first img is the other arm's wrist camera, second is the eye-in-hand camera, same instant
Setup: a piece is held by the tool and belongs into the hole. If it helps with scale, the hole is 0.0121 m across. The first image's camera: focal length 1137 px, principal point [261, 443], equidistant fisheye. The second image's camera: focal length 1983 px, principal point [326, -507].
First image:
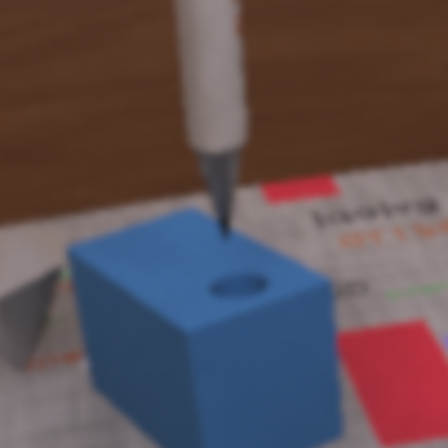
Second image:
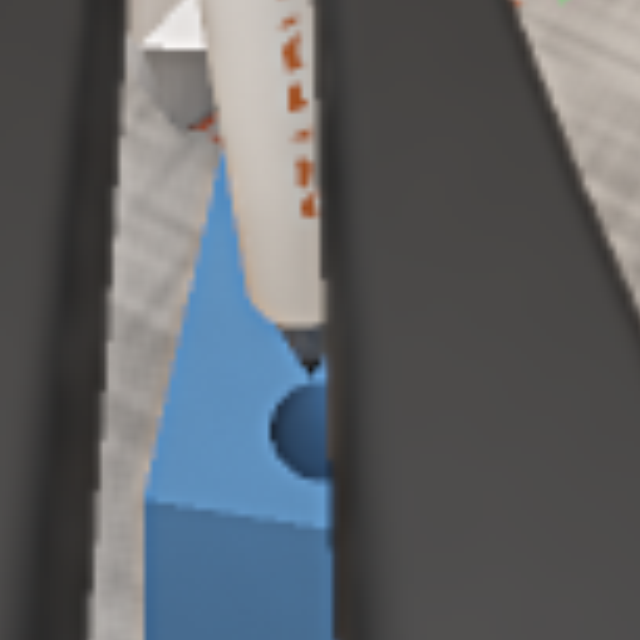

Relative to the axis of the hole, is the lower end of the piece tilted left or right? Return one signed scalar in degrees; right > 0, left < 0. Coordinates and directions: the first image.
-2
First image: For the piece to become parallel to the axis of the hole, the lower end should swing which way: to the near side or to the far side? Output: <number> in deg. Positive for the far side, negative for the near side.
-11
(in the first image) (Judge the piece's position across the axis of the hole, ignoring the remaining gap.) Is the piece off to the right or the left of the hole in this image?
The left
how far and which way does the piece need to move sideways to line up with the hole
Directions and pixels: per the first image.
1.5 mm right
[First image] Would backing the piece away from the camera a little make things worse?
No
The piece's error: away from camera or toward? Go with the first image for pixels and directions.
Toward the camera.
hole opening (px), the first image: [238, 286]
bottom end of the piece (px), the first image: [225, 238]
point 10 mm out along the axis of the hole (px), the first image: [233, 240]
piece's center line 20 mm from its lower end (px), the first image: [218, 150]
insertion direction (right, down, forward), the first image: [0.10, 0.84, 0.53]
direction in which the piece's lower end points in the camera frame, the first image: [0.05, 0.73, 0.69]
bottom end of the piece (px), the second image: [311, 370]
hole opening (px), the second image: [324, 430]
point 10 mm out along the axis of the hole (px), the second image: [328, 376]
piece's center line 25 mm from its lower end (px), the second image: [298, 263]
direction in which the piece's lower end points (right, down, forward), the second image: [0.05, 0.73, 0.68]
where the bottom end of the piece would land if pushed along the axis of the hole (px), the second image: [308, 430]
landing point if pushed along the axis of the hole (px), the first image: [231, 289]
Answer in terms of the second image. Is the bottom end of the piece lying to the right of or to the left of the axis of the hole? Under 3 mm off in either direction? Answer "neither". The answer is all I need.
neither
